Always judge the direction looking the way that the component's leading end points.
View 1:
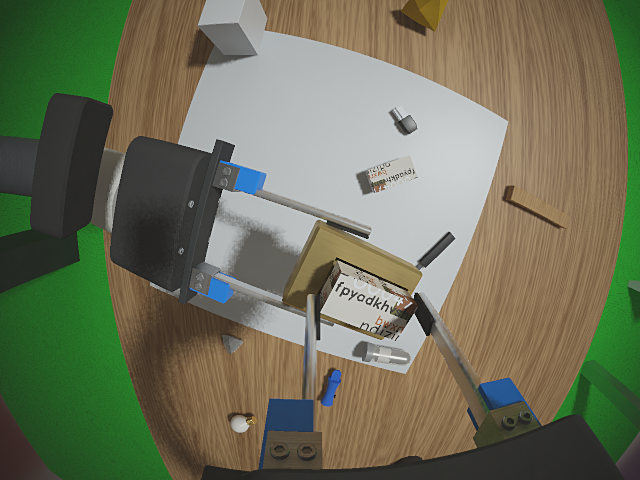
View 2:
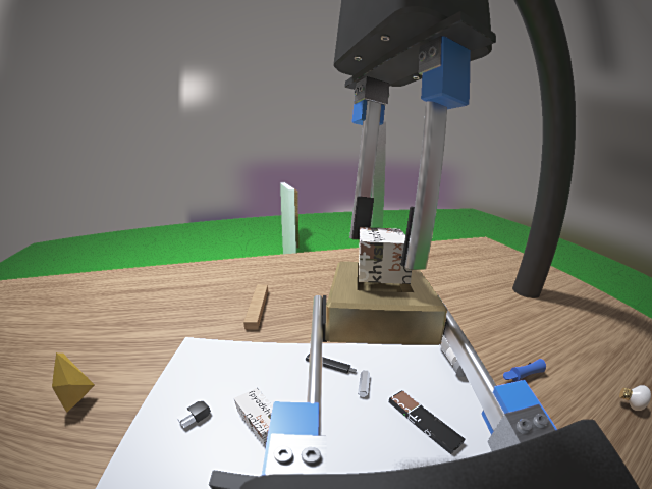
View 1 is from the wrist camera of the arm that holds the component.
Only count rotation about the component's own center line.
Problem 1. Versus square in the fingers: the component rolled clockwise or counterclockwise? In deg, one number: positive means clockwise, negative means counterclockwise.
25
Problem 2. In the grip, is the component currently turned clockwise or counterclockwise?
Clockwise
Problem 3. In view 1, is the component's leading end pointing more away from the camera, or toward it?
Away
